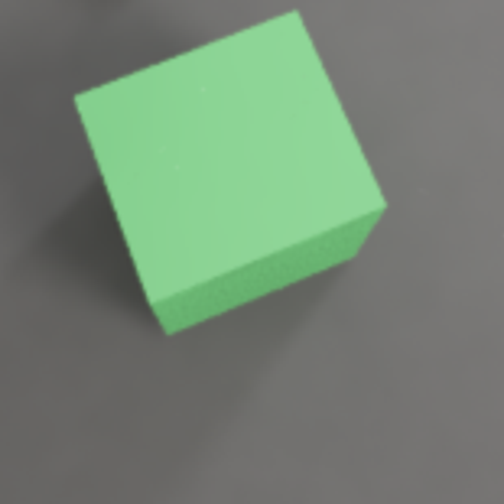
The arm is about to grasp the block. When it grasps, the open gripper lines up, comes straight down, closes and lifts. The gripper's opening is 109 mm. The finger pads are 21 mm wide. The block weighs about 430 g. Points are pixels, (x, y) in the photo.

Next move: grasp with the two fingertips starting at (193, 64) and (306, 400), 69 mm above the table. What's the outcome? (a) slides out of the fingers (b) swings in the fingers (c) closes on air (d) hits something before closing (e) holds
e
